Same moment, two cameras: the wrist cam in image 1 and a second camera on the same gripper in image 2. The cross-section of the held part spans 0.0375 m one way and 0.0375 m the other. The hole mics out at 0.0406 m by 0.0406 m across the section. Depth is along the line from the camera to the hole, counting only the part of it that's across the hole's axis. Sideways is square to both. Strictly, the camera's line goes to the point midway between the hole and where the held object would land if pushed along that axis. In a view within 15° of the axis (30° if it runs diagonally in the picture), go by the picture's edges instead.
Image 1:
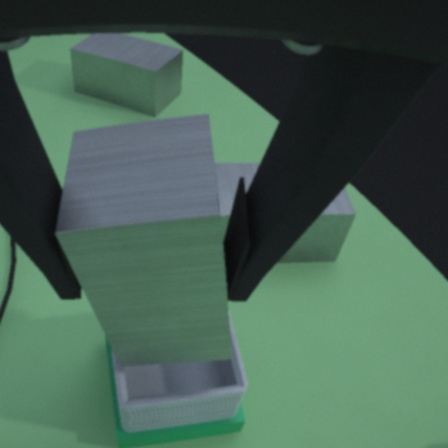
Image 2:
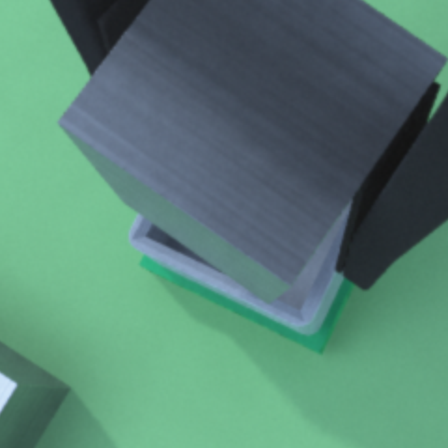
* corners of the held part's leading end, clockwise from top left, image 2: (225, 63), (367, 161), (268, 304), (123, 202)
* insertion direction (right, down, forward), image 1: [0.00, 0.55, 0.83]
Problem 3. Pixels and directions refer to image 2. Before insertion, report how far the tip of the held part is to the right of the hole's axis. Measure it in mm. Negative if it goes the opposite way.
-1.2
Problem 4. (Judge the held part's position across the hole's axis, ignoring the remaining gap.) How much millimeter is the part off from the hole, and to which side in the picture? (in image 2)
1.2 mm to the left
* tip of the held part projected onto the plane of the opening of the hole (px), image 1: (173, 338)
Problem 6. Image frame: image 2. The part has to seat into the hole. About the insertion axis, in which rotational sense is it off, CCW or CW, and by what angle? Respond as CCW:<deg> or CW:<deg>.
CW:9
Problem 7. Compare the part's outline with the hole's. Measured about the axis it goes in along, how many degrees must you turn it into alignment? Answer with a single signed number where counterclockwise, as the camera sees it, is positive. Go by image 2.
+9 degrees
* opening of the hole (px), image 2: (258, 193)
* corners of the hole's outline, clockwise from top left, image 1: (115, 304), (215, 292), (238, 382), (127, 397)
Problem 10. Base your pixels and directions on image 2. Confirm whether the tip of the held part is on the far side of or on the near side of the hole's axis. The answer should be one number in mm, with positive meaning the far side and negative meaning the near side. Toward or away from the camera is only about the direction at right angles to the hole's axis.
-1.0
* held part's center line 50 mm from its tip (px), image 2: (252, 126)
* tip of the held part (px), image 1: (175, 315)
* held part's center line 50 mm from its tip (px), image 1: (151, 221)
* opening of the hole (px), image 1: (174, 342)
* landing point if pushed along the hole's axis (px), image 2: (256, 199)
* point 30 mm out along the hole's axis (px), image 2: (240, 157)
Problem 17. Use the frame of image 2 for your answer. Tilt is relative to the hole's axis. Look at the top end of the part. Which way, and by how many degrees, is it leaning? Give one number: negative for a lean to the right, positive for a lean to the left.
-6°
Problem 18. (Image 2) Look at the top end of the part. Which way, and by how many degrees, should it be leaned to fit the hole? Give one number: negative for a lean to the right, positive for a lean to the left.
+6°
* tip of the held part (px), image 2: (246, 182)
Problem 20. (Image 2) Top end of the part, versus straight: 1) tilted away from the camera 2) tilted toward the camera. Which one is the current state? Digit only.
2
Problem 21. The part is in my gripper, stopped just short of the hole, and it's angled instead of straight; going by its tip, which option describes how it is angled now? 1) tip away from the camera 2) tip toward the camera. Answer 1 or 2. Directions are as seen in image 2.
1
